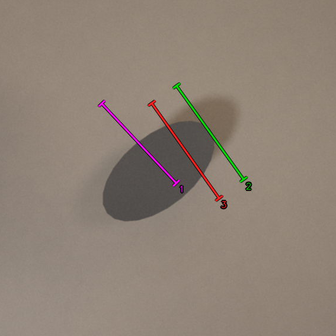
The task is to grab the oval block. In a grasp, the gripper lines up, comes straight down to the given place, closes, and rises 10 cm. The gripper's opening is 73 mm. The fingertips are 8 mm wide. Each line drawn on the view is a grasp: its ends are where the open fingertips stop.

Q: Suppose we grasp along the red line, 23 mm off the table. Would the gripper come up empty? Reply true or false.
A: false
